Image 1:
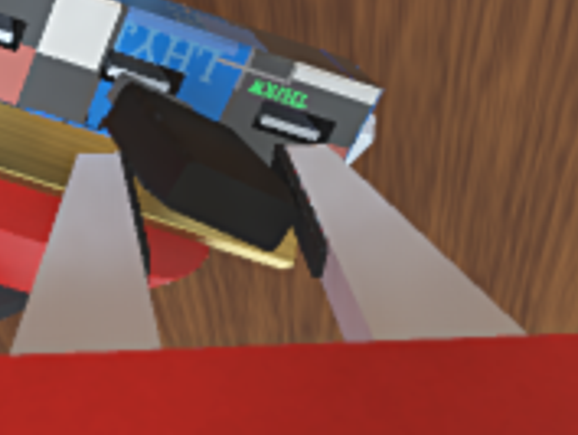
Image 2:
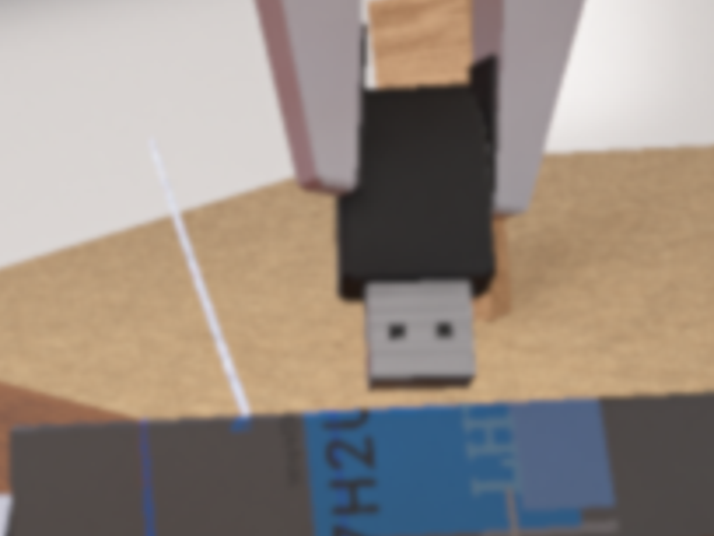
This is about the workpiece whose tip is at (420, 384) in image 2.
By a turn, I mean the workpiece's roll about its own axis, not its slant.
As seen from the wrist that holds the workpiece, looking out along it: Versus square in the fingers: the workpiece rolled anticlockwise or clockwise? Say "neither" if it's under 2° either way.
Clockwise

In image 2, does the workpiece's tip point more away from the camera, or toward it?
Toward

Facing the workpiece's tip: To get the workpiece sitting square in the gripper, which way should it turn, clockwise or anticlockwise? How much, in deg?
29° clockwise
